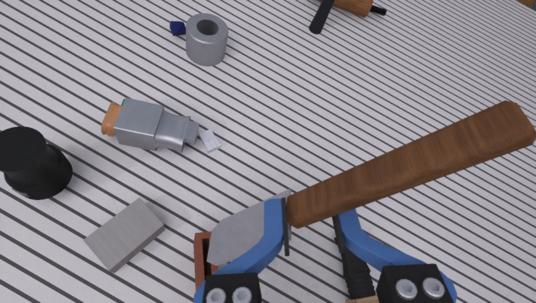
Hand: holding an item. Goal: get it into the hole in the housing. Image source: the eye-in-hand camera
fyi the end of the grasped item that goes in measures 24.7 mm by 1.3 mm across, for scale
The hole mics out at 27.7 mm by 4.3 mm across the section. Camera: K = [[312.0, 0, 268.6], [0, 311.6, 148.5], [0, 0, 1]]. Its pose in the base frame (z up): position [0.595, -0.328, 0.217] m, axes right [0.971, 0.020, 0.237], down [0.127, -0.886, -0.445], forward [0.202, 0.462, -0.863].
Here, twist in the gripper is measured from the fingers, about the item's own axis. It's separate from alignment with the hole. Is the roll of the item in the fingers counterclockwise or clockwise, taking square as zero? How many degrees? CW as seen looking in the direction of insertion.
6° clockwise

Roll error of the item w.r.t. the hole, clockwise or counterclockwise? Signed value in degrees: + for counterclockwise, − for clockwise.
-18

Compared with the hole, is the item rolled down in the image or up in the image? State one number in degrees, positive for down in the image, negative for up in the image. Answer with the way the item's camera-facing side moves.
-18

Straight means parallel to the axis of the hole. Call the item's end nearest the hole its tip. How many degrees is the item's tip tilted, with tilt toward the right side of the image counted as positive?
-33°

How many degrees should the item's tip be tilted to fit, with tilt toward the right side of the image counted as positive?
33°

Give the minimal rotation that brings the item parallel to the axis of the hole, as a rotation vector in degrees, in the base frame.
[8, -33, 0]

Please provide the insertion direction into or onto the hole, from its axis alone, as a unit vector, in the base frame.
[0.00, 0.00, -1.00]

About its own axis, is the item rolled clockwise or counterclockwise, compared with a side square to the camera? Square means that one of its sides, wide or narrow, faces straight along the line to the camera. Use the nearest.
clockwise

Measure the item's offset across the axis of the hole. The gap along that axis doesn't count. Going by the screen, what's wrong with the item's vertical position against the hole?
It's high

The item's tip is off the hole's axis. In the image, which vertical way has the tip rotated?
Down

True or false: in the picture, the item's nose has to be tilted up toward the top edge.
True

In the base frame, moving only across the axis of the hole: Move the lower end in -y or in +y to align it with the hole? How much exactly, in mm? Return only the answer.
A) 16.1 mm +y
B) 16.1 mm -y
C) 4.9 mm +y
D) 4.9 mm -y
D

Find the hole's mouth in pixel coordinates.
(207, 261)

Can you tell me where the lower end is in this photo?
(209, 245)

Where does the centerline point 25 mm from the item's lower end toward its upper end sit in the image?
(241, 232)

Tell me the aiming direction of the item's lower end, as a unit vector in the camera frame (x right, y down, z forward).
[-0.73, 0.42, 0.54]

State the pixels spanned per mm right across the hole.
1.7

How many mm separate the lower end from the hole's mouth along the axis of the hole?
Hard to tell from nearly end-on: probably 20 to 42 mm. A side view would settle it.

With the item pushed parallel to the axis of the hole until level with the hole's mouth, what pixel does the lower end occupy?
(206, 253)

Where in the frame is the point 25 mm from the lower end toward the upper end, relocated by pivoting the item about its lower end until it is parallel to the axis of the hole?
(213, 236)
